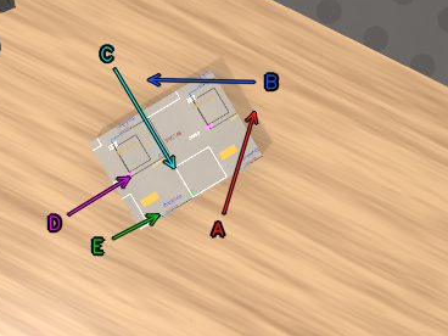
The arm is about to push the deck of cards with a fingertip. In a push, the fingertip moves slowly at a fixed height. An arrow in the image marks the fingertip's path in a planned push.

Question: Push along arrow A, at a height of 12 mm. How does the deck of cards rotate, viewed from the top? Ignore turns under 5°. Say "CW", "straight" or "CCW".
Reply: CCW
